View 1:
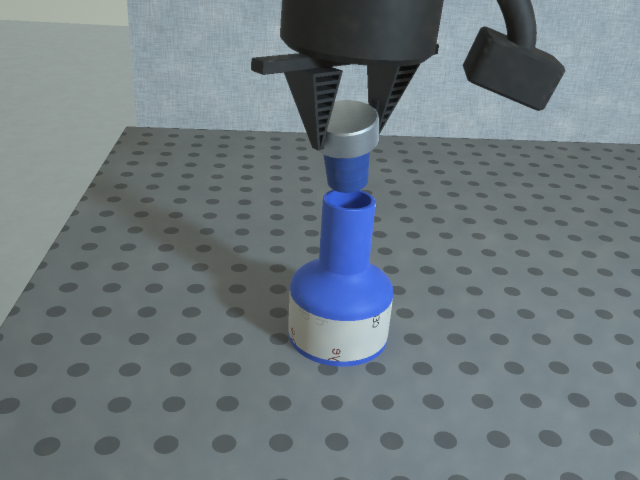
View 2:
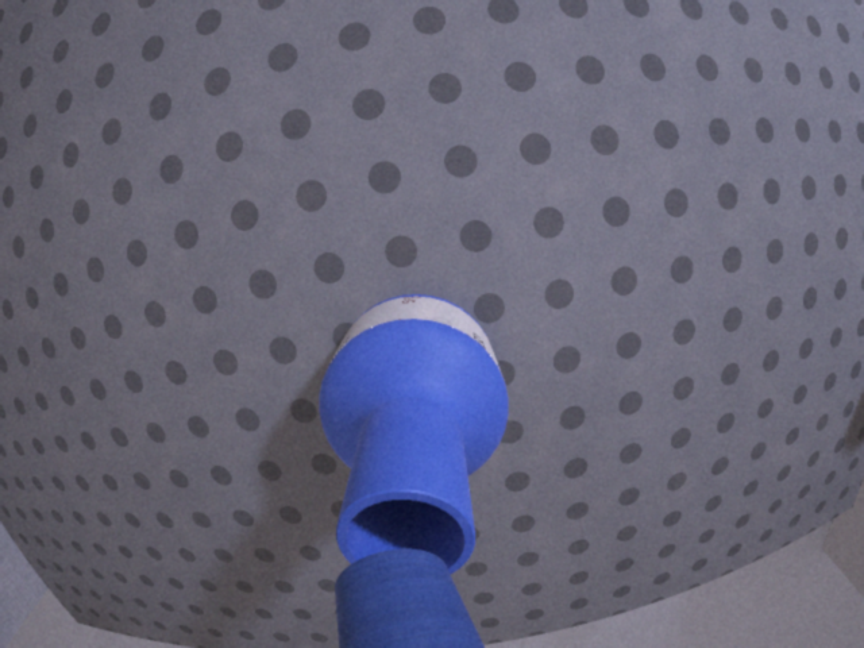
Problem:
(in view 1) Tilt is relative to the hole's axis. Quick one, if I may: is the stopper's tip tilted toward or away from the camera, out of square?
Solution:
Away
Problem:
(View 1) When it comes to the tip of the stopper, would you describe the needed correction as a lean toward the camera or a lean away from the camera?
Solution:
Toward
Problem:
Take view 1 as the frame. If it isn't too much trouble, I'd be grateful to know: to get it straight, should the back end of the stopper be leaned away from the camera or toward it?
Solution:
Away
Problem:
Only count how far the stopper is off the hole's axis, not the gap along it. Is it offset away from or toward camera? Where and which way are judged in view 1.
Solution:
Away
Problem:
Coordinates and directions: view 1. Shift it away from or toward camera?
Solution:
Toward
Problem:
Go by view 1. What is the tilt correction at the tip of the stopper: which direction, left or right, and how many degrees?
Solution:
Left, 6°
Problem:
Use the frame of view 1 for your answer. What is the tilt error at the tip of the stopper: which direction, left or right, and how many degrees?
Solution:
Right, 6°
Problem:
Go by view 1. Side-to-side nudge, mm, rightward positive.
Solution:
1.8 mm
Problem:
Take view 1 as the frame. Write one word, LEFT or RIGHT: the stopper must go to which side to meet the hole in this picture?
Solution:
RIGHT
